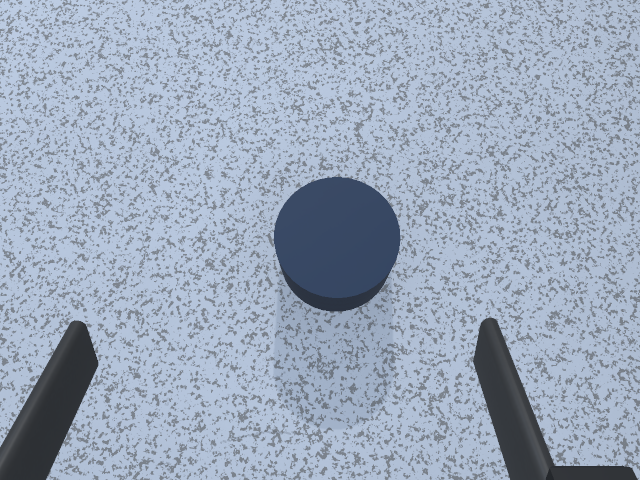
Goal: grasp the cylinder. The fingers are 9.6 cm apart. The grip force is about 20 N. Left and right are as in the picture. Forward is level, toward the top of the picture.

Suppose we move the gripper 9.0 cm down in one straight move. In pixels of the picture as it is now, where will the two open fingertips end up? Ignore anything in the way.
(182, 367) and (417, 366)

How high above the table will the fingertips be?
-2.3 cm

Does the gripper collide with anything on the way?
Yes.
